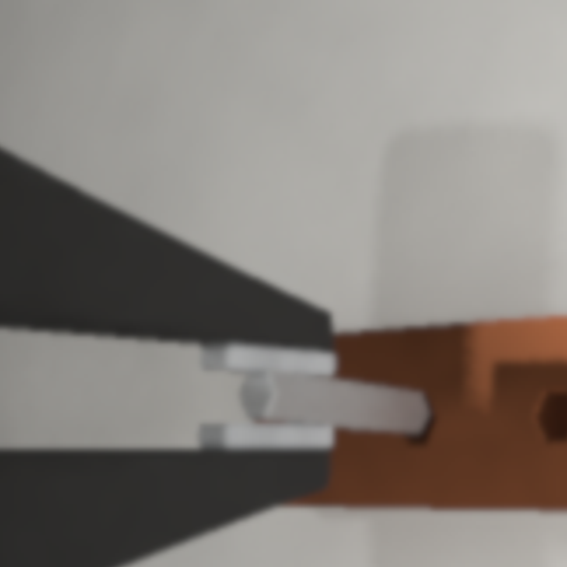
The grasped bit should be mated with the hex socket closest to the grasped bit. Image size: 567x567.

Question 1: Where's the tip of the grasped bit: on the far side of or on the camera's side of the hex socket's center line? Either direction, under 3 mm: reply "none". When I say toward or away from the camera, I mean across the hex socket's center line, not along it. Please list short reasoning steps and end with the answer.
Tip at (412, 412), hex socket at (416, 420)
Gap along the axis ≈ 0.6 mm
Pushed straight in, it lands at (415, 412)
Its miss has a component of 0.6 px away from the camera
Scale that way ≈ 5.48 px/mm
Offset = 0.6 / 5.48 = 0.1 mm
So: none
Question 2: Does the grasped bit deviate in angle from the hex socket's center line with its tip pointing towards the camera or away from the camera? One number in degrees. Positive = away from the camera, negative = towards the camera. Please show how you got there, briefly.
If it were straight, the grasped bit would be seen about 42° from end-on
It's seen about 31° from end-on
Its tail end leans 42 - 31 = 11° towards the camera, so its tip points away from the camera
So: +11
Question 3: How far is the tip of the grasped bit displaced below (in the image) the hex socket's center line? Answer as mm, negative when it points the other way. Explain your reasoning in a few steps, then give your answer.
Tip at (412, 412), hex socket at (416, 420)
Gap along the axis ≈ 0.6 mm
Pushed straight in, it lands at (415, 412)
Its miss has a component of 7.3 px up in the image
Scale that way ≈ 8.05 px/mm
Offset = 7.3 / 8.05 = 0.9 mm
So: -0.9
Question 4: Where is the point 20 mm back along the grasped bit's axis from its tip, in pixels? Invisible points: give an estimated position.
(328, 402)
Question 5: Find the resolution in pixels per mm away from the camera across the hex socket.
5.5
